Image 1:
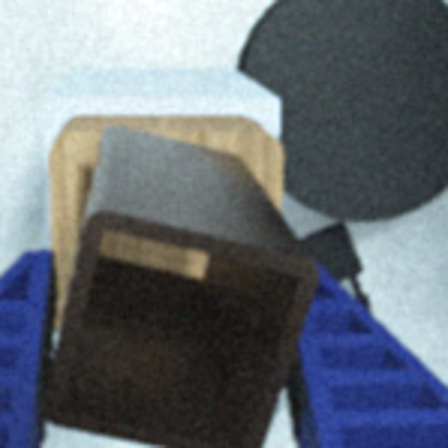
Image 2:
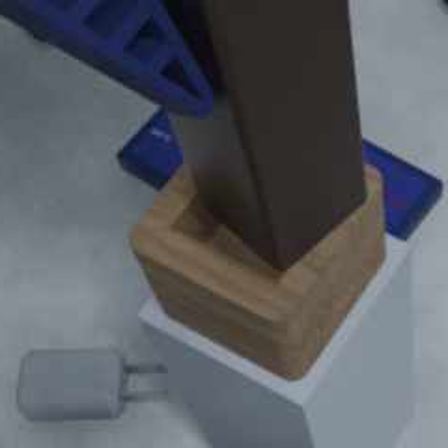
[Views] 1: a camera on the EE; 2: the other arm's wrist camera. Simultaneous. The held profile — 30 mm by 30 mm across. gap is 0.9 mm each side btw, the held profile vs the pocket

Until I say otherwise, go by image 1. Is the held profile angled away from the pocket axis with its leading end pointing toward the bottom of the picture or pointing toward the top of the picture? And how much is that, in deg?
0°
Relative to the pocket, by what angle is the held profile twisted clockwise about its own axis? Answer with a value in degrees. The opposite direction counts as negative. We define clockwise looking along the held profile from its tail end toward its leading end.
14
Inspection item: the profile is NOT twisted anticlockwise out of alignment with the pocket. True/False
True
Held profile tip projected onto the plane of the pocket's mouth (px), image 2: (288, 217)
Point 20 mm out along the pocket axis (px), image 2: (240, 146)
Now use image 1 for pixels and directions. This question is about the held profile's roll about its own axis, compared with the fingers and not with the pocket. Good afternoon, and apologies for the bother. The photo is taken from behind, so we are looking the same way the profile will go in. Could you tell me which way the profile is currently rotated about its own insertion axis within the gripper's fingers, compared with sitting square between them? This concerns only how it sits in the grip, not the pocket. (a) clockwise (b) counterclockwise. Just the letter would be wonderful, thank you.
a
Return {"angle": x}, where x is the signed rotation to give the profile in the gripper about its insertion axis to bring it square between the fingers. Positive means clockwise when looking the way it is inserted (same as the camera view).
{"angle": -14}
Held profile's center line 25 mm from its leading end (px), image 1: (163, 240)
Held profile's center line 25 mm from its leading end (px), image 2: (266, 124)
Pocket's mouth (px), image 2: (255, 202)
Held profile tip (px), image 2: (284, 199)
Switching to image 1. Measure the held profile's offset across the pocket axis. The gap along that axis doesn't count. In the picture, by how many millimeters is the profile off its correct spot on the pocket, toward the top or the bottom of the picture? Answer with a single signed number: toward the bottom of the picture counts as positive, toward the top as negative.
-10 mm
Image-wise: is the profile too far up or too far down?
Too far up
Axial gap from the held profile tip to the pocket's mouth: 7 mm
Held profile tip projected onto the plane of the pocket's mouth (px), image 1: (158, 201)
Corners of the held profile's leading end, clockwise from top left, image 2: (197, 202), (286, 128), (372, 196), (281, 275)
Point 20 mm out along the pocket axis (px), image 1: (161, 271)
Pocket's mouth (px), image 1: (159, 244)
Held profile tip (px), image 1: (159, 208)
